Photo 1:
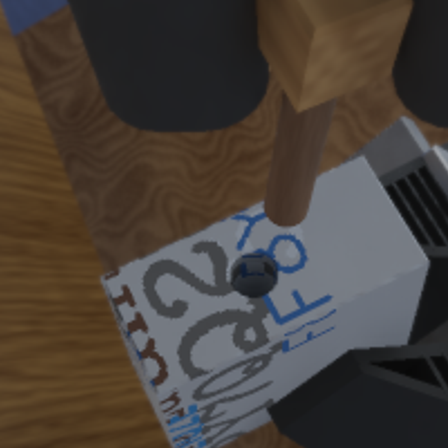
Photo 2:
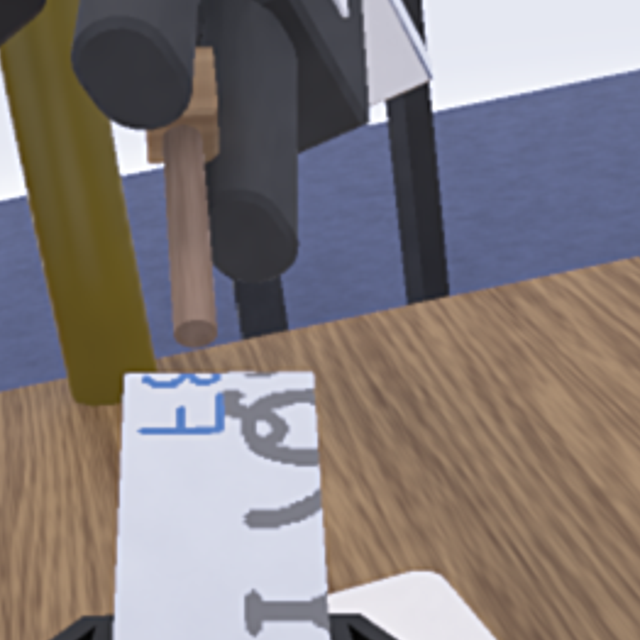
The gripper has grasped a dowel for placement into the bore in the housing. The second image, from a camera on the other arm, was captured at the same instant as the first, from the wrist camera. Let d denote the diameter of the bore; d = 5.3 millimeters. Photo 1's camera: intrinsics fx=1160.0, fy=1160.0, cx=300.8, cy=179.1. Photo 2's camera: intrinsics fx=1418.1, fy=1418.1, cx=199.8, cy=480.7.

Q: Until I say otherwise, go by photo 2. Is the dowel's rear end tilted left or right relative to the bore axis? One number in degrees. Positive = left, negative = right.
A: +3
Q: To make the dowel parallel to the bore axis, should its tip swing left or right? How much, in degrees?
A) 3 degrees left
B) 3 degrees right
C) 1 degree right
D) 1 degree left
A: A
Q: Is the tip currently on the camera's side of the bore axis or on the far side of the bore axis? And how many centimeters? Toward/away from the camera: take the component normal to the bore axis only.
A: 0.28 cm to the camera's side
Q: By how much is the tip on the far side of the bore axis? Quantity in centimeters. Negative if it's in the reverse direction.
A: -0.28
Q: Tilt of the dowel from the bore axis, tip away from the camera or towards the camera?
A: Away
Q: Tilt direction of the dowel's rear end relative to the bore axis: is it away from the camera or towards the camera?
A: Towards
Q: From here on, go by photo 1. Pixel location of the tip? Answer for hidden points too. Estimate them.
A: [285, 206]
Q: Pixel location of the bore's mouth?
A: [253, 274]
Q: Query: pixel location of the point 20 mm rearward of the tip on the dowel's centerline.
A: [308, 99]
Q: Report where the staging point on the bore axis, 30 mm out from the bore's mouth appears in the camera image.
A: [244, 139]
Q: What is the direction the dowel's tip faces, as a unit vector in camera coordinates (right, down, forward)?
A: [-0.10, 0.44, 0.89]
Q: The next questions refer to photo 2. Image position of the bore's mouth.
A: [220, 502]
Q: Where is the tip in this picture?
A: [195, 334]
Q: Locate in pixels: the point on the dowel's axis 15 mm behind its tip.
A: [187, 219]
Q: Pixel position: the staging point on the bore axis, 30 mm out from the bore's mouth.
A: [217, 267]
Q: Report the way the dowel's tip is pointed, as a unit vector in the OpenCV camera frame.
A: [0.06, 0.84, -0.54]
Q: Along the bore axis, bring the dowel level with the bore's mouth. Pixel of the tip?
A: [195, 483]
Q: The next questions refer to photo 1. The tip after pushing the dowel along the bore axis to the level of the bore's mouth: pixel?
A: [285, 279]
